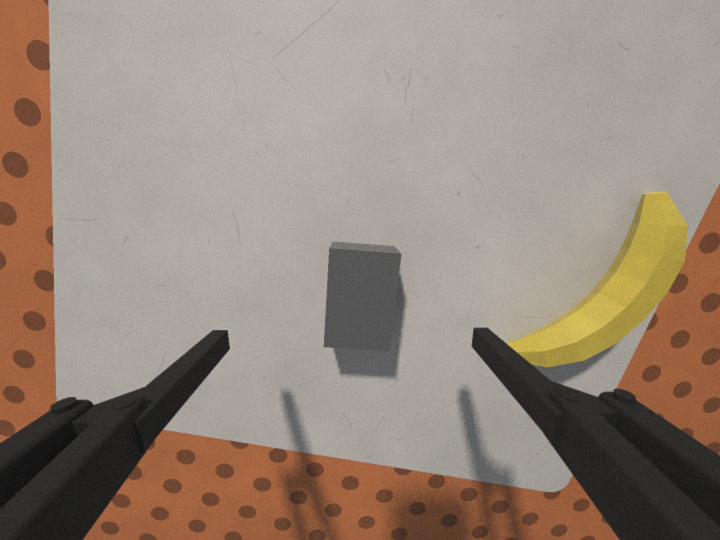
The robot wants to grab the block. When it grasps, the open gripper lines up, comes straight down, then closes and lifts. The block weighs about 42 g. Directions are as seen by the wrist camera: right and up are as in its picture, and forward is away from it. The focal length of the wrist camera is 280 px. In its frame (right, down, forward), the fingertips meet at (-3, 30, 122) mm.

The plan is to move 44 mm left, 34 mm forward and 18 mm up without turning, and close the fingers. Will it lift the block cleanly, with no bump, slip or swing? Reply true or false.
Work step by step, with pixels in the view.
Open fingertips: (178, 291) and (370, 290)
Their height above the table: 9 mm
Way in: a finger hits the block at (373, 290).
Answer: false

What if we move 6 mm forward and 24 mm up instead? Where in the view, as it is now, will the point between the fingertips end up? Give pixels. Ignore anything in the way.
(352, 282)
